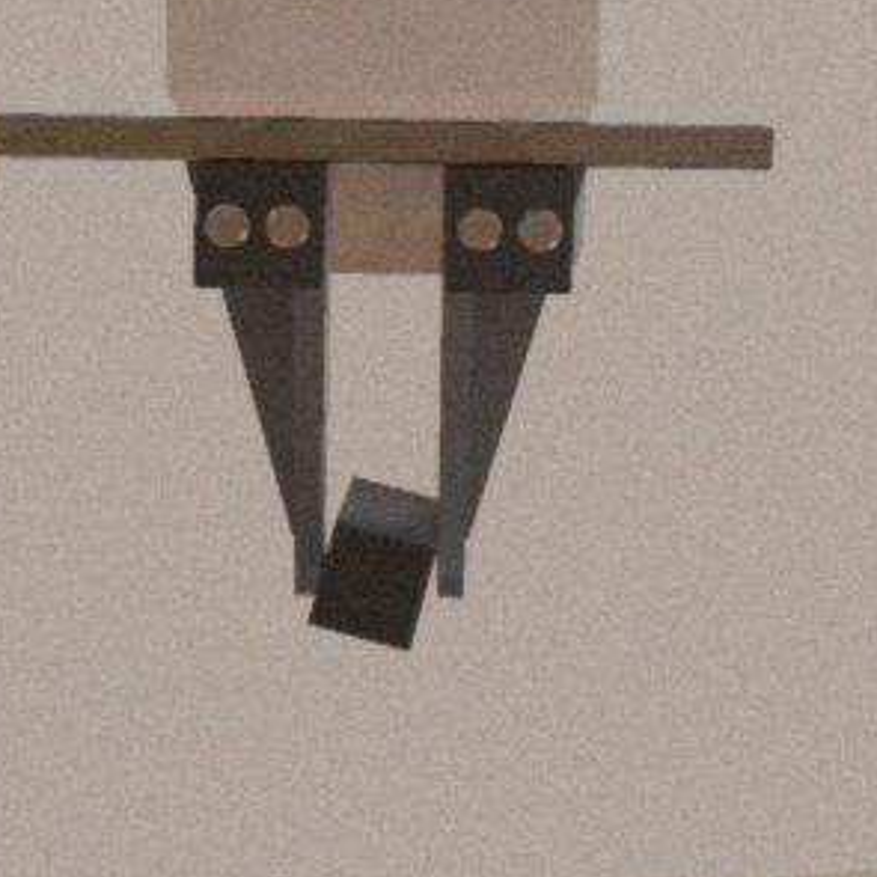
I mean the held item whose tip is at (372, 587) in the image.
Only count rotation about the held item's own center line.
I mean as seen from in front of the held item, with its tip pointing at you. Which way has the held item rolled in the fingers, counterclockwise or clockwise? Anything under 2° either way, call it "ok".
clockwise
